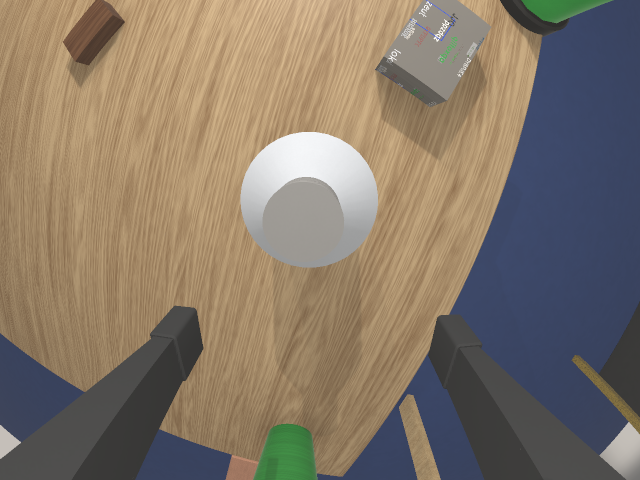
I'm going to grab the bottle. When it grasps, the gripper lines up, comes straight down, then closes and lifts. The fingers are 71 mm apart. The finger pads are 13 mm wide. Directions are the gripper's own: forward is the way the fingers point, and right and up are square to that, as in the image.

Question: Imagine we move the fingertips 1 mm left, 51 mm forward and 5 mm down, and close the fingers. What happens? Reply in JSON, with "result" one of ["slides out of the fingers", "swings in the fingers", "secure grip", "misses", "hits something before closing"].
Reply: {"result": "misses"}

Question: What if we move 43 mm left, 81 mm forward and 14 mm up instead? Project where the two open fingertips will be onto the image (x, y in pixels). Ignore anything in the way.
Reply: (180, 223) and (304, 225)

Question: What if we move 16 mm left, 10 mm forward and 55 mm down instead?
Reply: (195, 415) and (358, 428)

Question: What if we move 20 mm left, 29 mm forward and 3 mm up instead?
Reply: (179, 279) and (358, 287)

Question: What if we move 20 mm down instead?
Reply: (210, 378) and (419, 384)

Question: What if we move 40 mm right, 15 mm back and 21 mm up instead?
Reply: (336, 298) and (575, 291)

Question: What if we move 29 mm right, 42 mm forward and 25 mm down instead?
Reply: (302, 330) and (450, 328)

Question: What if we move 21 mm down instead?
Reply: (210, 379) and (419, 386)

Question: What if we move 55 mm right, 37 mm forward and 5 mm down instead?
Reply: (364, 298) and (508, 295)
